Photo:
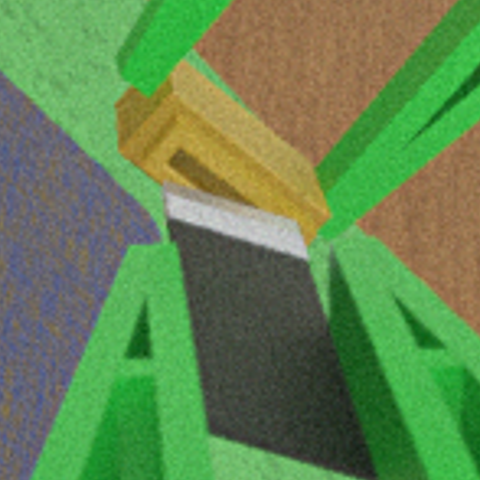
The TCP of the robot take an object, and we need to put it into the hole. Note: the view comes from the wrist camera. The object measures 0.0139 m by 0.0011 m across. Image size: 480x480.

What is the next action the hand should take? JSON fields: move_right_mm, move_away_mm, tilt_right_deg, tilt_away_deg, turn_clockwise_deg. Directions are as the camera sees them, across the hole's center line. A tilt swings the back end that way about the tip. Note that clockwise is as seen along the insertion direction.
{"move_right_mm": 0.2, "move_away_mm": 0.3, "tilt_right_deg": 0, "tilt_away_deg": 0, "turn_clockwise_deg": 21}
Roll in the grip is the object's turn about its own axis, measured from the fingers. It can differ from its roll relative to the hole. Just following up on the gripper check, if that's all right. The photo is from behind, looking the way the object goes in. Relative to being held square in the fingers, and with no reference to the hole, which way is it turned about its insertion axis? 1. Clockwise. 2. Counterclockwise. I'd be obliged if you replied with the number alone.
1
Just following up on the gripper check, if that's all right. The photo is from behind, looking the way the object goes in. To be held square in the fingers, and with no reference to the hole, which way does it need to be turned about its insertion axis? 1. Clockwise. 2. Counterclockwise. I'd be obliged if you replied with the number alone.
2
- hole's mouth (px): (229, 201)
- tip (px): (228, 205)
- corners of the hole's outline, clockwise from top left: (179, 148), (292, 237), (278, 253), (165, 164)
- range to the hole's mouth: 18.5 cm
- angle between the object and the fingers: 0°
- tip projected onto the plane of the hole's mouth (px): (227, 199)
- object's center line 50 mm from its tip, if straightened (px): (282, 428)
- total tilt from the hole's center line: 0°
